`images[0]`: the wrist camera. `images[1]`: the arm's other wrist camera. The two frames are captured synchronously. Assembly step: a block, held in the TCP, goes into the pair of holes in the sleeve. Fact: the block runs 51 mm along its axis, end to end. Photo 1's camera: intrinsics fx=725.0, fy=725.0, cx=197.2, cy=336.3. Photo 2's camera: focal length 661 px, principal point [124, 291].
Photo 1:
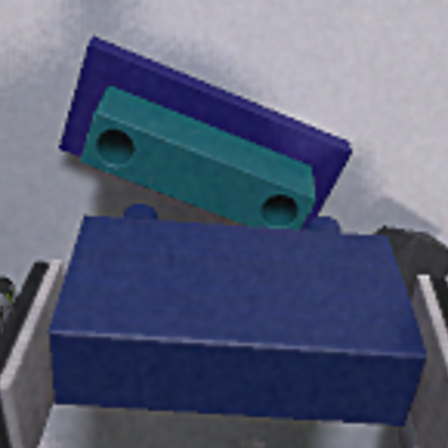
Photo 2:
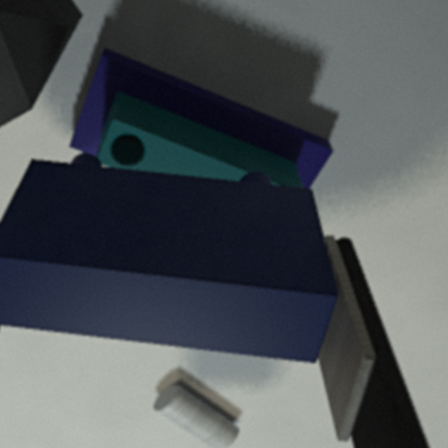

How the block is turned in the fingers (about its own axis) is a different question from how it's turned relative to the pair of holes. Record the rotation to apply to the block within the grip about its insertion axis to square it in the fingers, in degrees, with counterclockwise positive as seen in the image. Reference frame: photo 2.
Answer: +3°
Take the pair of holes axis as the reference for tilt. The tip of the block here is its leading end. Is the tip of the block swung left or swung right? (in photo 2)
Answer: It's swung right.
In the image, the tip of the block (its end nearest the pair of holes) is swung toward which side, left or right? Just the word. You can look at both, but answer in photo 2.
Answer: right
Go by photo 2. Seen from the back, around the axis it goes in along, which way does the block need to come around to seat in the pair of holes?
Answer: Clockwise
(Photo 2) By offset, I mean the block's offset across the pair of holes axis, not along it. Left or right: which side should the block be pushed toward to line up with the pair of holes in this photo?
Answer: right
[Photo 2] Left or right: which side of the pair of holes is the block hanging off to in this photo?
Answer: left
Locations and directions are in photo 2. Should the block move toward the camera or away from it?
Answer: away
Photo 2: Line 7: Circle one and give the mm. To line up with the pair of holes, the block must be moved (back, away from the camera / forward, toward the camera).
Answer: Back, away from the camera, 6 mm
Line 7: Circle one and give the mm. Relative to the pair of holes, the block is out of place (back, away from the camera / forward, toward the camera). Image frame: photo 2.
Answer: Forward, toward the camera, 6 mm
